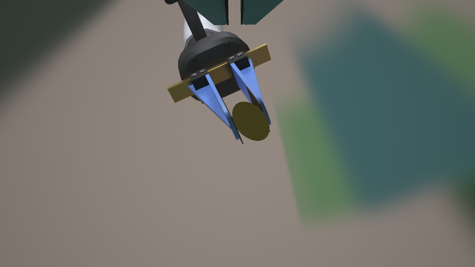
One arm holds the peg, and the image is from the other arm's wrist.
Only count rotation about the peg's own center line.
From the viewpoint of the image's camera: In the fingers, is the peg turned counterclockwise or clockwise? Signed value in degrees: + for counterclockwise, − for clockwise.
17
